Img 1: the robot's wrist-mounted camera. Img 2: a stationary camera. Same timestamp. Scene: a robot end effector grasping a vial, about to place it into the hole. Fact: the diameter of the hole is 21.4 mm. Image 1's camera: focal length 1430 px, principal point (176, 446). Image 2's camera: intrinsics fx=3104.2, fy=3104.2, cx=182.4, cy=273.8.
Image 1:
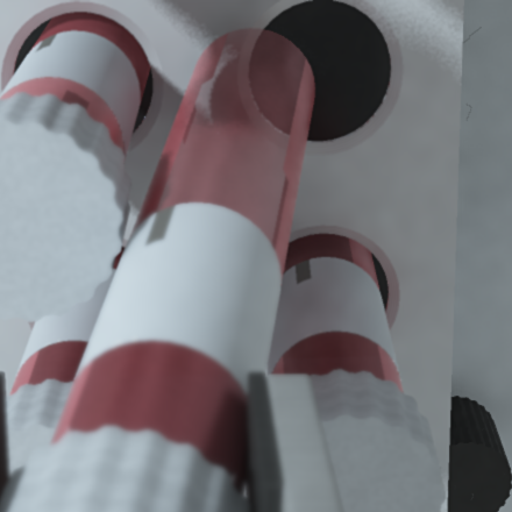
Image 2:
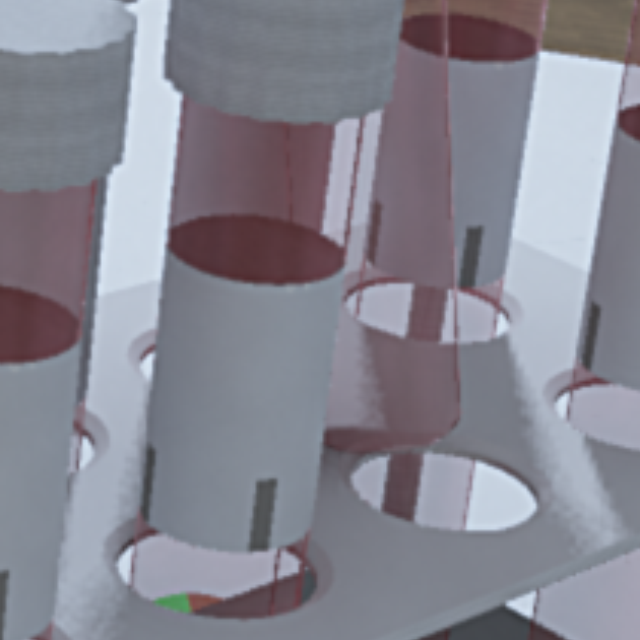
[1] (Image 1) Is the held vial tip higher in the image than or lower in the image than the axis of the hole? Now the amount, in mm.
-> Lower, 1.3 mm
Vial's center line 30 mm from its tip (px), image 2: (369, 182)

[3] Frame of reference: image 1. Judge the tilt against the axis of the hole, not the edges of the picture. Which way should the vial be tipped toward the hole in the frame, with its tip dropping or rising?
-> dropping
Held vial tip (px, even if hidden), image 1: (253, 87)
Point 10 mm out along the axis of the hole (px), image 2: (457, 400)
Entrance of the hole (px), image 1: (320, 74)
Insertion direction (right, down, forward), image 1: [0.04, -0.45, 0.89]
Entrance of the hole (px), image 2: (445, 479)
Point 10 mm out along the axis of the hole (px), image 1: (323, 89)
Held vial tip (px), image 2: (381, 422)
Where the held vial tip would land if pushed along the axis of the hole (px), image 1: (253, 82)

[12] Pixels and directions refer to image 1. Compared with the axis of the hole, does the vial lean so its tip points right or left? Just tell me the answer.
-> Right

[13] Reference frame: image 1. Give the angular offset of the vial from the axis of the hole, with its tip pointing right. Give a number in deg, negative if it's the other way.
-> 5.8
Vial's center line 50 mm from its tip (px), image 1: (211, 237)
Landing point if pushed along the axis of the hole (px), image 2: (378, 446)
